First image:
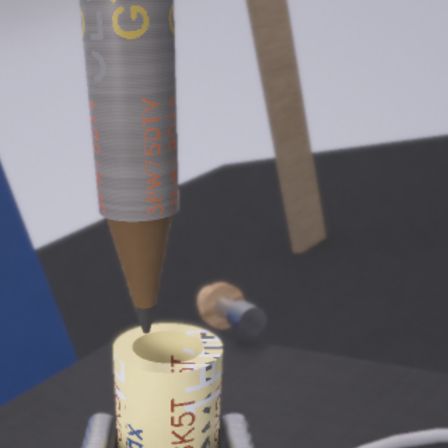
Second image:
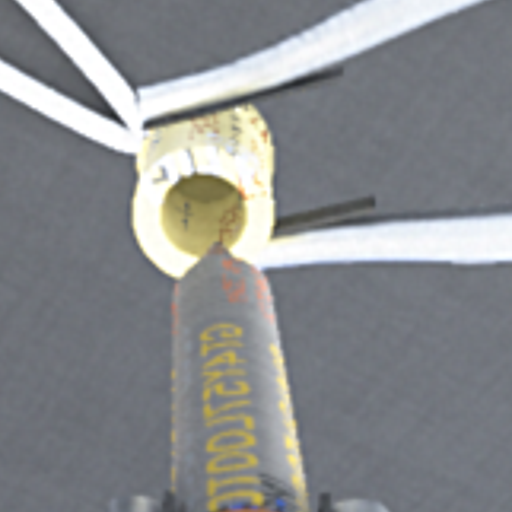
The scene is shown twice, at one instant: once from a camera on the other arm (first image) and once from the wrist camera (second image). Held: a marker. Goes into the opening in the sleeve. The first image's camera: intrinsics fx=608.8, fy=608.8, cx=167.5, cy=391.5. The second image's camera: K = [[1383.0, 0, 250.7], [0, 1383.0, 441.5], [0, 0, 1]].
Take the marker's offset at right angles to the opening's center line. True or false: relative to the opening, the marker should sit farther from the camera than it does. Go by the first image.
True

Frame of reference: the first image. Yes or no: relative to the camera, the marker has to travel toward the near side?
No

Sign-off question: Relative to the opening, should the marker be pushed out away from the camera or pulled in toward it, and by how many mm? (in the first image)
Out away from the camera, 1.3 mm

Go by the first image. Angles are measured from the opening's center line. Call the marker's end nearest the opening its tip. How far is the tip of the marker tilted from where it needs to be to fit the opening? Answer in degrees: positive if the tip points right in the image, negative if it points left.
+2.0°

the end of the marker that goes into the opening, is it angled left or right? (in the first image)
right

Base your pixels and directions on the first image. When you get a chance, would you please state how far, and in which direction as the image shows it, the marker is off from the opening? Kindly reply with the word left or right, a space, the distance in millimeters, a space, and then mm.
left 5.3 mm

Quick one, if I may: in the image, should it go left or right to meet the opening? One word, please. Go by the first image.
right

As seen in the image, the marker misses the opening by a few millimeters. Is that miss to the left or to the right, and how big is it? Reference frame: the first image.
To the left, 5.3 mm
